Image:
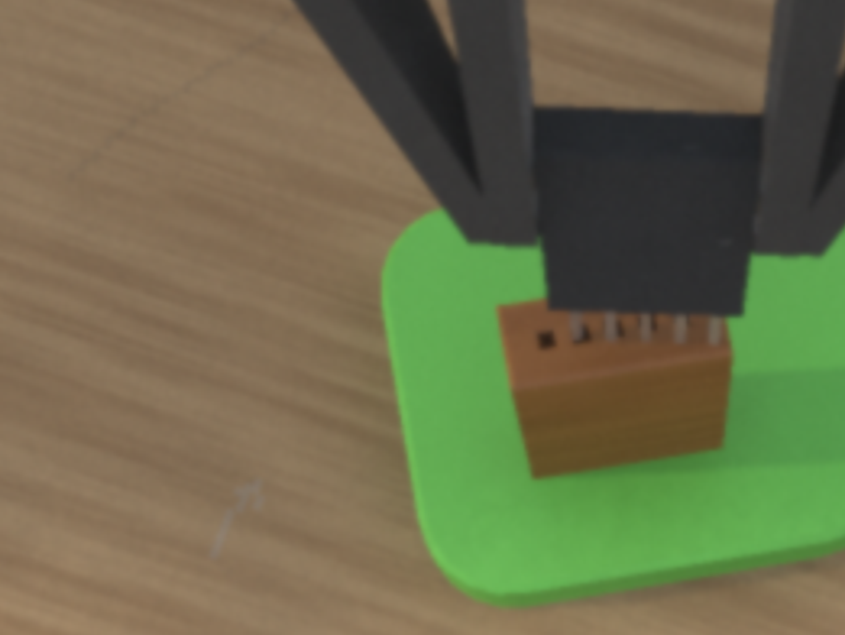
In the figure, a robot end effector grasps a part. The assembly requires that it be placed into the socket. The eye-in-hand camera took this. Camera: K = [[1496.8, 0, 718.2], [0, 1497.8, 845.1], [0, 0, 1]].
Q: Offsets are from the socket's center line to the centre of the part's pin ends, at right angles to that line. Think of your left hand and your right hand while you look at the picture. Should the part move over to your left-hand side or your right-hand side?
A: It should move over to the left-hand side.

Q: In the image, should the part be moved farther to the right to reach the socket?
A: No

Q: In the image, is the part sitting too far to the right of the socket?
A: Yes

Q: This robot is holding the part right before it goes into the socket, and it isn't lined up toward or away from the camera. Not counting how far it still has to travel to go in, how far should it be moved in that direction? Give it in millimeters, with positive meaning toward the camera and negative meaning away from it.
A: -1 mm

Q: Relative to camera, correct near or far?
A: Far

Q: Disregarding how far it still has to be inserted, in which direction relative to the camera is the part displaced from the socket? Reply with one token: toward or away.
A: toward

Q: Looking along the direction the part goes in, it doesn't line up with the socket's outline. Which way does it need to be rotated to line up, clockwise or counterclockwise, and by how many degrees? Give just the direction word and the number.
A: counterclockwise 11

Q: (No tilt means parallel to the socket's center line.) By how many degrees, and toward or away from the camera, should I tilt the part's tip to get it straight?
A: 6 degrees, away from the camera.

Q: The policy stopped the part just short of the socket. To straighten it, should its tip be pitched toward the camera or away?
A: Its tip should be pitched away from the camera.

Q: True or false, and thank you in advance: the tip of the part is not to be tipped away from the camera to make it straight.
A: False
